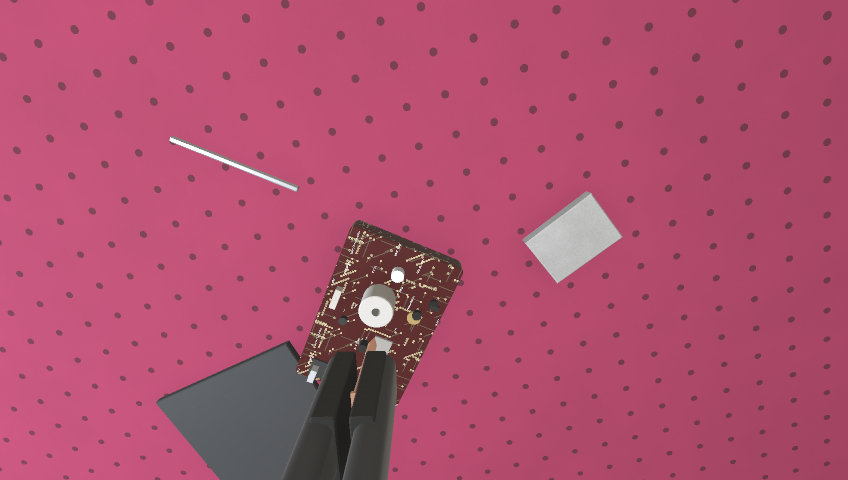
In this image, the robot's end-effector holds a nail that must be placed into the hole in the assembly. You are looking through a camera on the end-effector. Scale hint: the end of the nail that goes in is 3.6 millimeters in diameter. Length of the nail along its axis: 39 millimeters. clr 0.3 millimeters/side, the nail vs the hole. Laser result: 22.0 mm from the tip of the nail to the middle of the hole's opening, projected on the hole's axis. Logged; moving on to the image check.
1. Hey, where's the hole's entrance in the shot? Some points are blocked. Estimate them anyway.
(375, 312)
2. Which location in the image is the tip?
(374, 338)
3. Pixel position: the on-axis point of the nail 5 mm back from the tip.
(372, 344)
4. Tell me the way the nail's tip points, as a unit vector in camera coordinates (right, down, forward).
[0.03, -0.30, 0.95]
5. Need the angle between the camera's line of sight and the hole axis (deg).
29°
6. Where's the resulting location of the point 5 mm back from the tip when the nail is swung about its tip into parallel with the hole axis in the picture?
(372, 344)
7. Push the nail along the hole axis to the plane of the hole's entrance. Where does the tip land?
(380, 313)
